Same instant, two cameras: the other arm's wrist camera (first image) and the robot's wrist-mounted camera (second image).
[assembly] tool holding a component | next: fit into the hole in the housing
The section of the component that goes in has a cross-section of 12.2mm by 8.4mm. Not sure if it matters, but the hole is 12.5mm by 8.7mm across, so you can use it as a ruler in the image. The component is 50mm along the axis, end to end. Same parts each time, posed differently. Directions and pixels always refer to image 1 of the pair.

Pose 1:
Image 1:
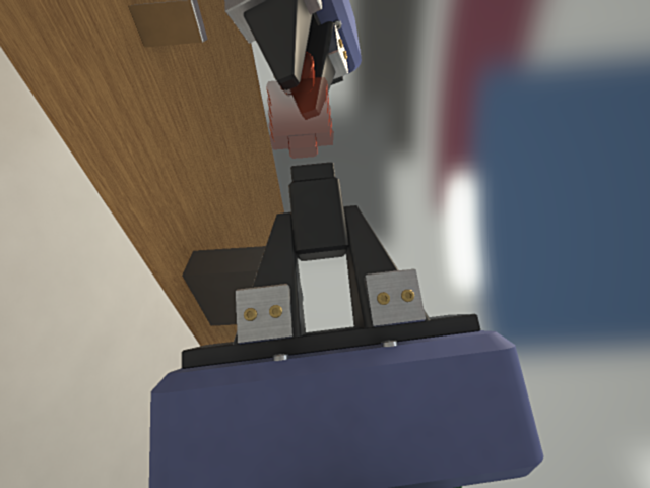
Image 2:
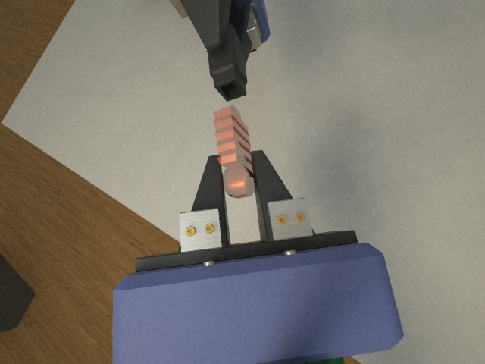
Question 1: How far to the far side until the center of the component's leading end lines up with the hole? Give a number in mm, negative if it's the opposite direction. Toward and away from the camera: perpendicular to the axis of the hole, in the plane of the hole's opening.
-2.8

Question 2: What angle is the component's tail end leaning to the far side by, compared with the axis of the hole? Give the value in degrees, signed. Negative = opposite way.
0.0

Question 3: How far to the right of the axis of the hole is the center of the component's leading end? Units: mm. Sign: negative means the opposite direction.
-2.9

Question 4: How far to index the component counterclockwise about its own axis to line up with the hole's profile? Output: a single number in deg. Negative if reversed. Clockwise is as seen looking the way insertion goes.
-0.2

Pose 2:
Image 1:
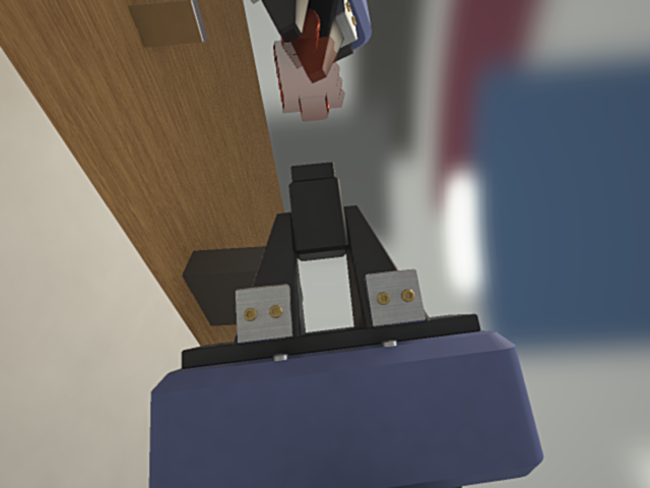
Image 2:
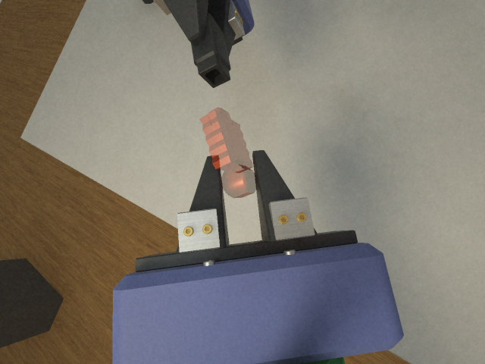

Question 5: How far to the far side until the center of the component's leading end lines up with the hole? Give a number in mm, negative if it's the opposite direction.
-0.3

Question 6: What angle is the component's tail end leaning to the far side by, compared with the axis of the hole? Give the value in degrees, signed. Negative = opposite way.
-5.7

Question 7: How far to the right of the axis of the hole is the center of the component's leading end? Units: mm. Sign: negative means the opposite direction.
4.3

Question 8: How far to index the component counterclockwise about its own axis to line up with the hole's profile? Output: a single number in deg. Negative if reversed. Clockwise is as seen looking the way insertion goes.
-4.2

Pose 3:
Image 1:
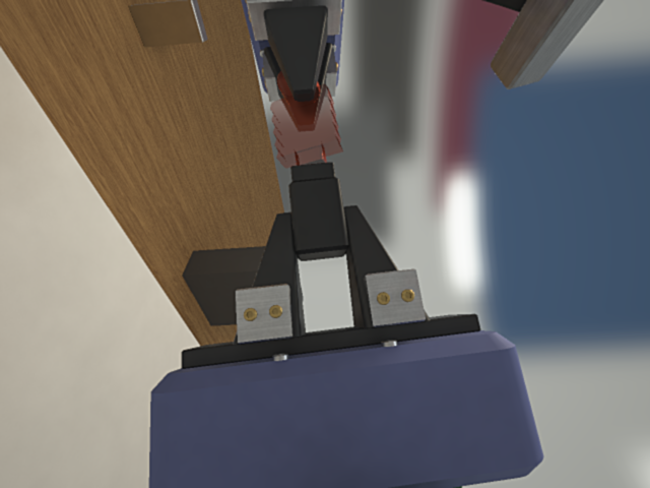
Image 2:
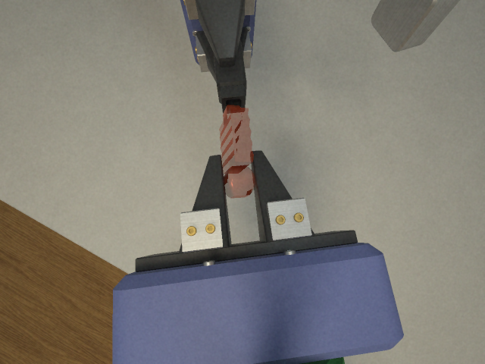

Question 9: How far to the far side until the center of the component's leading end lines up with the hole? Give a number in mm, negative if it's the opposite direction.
-1.5

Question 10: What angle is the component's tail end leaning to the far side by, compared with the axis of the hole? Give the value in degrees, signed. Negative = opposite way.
1.1

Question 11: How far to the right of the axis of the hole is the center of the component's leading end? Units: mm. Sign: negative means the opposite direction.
0.2

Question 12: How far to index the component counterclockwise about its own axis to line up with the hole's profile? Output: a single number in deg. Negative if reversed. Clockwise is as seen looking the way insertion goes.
16.3

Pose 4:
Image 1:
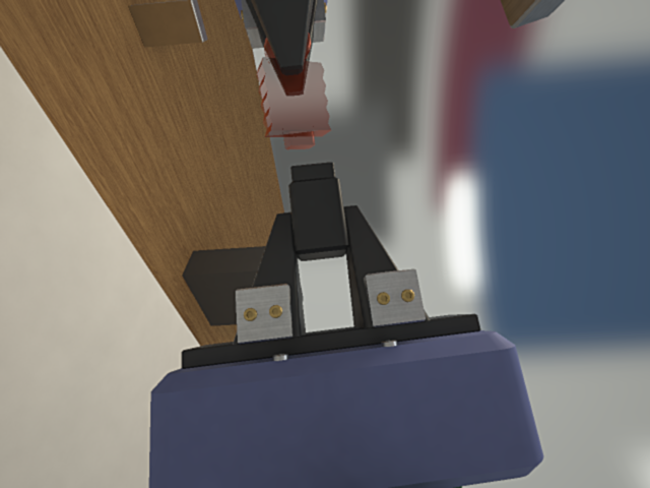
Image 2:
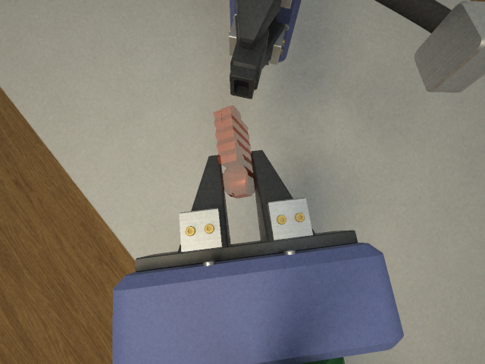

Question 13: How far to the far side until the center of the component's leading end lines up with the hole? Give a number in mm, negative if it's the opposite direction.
-2.9

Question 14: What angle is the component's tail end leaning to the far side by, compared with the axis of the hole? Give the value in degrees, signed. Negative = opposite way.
-20.1

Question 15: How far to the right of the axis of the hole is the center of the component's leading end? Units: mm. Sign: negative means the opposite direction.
-4.1

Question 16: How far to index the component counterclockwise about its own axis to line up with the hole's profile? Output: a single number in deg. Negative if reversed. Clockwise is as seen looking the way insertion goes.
-21.9

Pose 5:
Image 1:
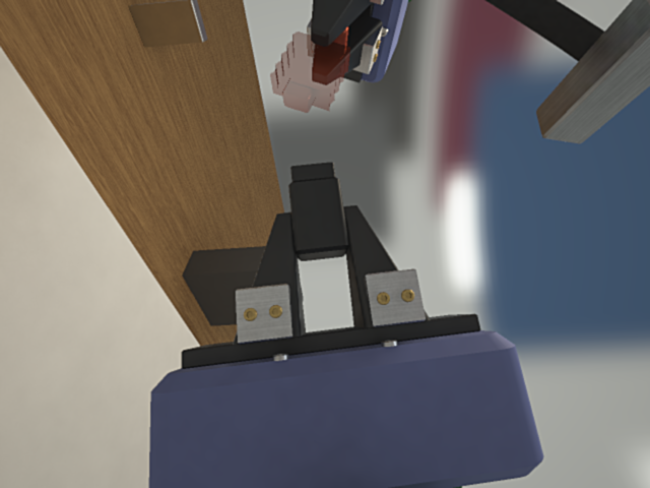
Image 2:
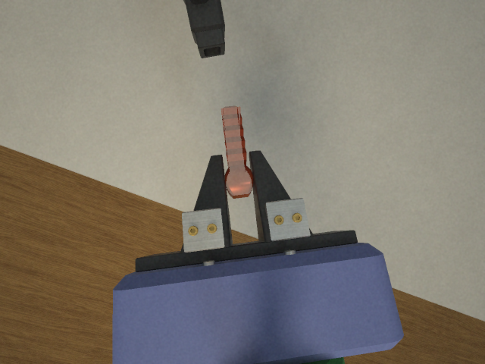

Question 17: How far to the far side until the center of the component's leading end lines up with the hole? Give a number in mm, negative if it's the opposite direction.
3.9

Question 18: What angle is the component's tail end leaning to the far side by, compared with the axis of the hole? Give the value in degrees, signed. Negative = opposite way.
5.4

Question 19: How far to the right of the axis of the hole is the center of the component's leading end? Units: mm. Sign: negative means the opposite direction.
-3.9

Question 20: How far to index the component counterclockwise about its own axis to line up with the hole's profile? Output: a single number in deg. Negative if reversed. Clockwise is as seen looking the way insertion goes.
0.0

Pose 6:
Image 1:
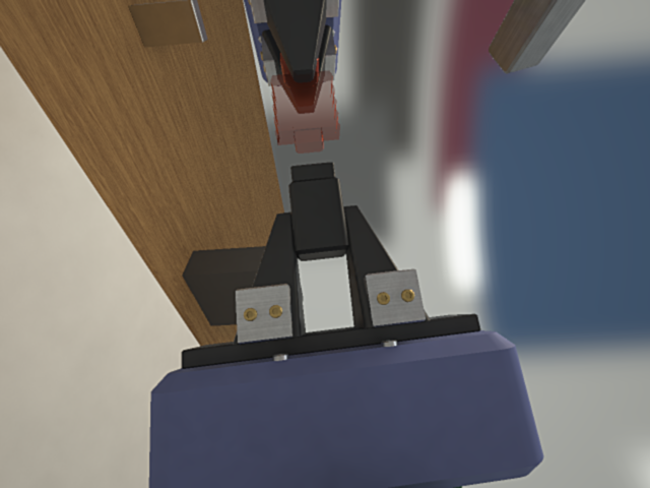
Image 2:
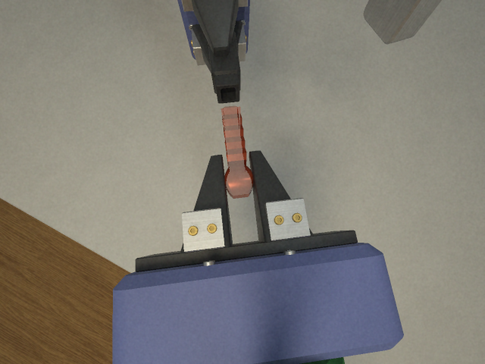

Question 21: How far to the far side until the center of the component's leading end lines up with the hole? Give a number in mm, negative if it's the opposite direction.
0.0

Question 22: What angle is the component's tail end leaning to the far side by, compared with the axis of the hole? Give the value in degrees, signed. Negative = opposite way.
0.0

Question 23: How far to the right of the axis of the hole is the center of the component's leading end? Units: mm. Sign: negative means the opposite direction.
0.0

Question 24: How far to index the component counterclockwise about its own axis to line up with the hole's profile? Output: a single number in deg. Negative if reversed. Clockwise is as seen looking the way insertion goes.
0.0
